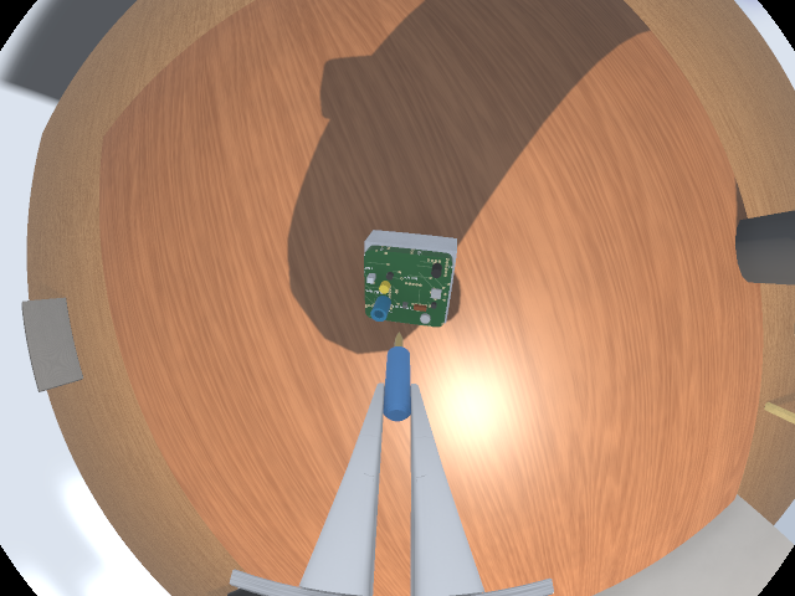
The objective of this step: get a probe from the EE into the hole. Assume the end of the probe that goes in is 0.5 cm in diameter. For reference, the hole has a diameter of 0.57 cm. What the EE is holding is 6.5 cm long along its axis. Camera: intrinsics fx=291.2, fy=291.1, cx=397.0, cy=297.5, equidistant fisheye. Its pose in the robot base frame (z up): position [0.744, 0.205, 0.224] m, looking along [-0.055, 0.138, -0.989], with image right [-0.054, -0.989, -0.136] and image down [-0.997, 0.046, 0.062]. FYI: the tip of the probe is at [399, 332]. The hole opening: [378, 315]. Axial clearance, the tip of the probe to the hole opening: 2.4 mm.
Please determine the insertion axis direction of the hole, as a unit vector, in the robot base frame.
[0.47, -0.08, -0.88]
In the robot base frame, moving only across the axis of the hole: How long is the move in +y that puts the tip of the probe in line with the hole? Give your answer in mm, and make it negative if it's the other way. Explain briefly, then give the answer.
Move right ≈ -15.4 mm, along [-0.36, -0.93, -0.11]
Move away from the camera ≈ -5.8 mm, along [-0.80, 0.37, -0.47]
y: -15.4 × -0.93 + -5.8 × 0.37 = 12.2 mm
Answer: 12.2
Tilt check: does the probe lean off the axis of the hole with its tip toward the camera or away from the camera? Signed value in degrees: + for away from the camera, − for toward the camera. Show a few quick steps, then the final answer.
Tip at [399, 332]
50 mm back along its center line: [397, 392]
If it were straight, that would be at [381, 394]
The difference has a component of 6.0 px toward the camera
At about 1.24 px/mm, that's 6.0 / 1.24 = 4.8 mm
Its tail end leans asin(4.8 / 50) = 6° that way, so its tip points away from the camera
Answer: 6
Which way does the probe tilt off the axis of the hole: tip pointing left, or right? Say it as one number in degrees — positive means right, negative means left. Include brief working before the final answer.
Tip at [399, 332]
50 mm back along its center line: [397, 392]
If it were straight, that would be at [381, 394]
The difference has a component of 13.6 px right
At about 2.04 px/mm, that's 13.6 / 2.04 = 6.7 mm
Its tail end leans asin(6.7 / 50) = 8° that way, so its tip points left
Answer: -8
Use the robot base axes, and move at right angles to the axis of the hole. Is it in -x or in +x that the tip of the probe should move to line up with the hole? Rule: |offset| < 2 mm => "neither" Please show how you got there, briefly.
Move right ≈ -15.4 mm, along [-0.36, -0.93, -0.11]
Move away from the camera ≈ -5.8 mm, along [-0.80, 0.37, -0.47]
x: -15.4 × -0.36 + -5.8 × -0.8 = 10.2 mm
Answer: +x
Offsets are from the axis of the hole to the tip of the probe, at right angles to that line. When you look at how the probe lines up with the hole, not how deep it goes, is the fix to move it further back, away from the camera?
No
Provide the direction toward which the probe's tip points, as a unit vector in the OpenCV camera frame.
[0.02, -0.49, 0.87]
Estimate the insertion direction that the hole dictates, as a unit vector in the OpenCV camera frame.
[0.17, -0.53, 0.83]
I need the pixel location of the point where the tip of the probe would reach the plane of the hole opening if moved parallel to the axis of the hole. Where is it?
[399, 329]
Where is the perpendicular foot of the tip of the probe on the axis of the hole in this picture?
[377, 317]
